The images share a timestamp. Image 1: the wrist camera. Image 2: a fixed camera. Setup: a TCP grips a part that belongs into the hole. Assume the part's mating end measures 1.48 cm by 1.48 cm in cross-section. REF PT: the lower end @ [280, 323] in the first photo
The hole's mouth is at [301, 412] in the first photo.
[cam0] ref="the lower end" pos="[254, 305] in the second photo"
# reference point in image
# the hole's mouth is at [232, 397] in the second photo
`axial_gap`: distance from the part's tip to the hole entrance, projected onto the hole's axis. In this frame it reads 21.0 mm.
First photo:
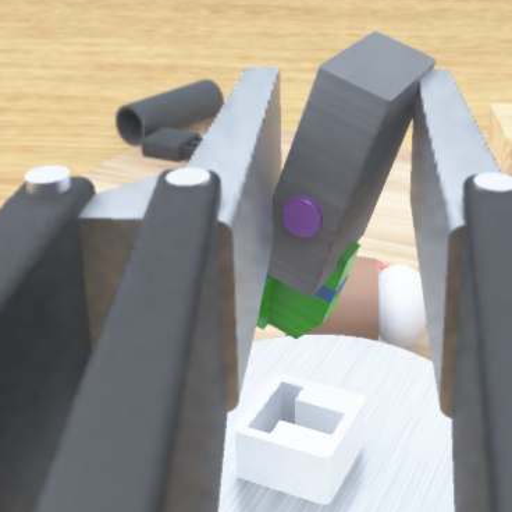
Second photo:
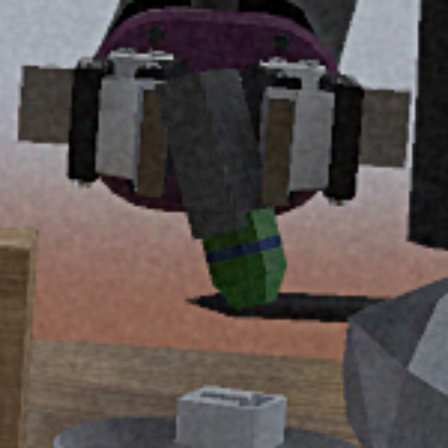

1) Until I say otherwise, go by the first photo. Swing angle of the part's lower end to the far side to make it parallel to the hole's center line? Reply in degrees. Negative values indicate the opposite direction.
-9
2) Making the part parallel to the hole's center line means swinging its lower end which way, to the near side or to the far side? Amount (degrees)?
near side, 9°
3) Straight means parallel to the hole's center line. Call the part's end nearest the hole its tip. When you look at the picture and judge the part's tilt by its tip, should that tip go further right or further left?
The tip should go further right.
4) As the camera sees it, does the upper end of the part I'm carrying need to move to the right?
No
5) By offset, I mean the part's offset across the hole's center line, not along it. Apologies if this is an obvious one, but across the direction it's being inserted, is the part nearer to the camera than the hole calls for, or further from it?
nearer
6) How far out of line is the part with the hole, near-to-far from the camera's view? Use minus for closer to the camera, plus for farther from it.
-3 mm
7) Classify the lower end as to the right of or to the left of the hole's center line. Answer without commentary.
left
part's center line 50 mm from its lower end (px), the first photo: [374, 81]
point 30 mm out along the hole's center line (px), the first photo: [302, 271]
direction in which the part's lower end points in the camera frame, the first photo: [-0.31, 0.86, 0.41]
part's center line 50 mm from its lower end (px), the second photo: [199, 90]
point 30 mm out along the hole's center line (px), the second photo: [241, 266]
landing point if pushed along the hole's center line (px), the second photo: [248, 396]
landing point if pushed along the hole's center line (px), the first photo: [281, 422]
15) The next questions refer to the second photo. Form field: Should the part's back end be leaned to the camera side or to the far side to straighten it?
The back end should be leaned 7° to the camera side.
